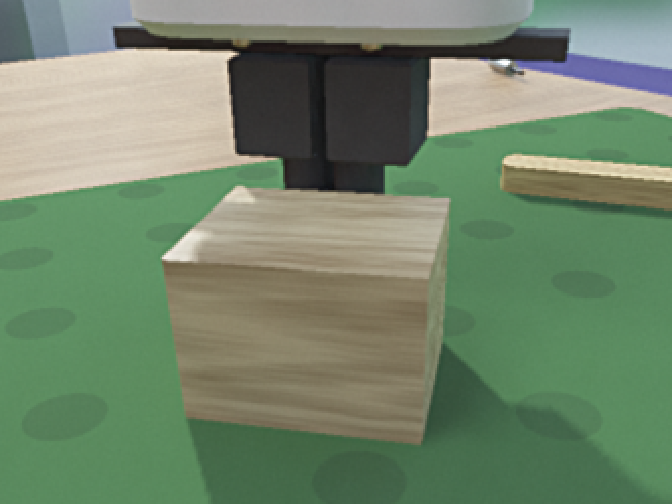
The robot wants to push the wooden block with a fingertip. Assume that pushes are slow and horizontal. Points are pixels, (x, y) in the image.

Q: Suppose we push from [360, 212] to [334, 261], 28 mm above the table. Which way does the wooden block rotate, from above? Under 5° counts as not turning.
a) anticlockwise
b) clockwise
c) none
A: c
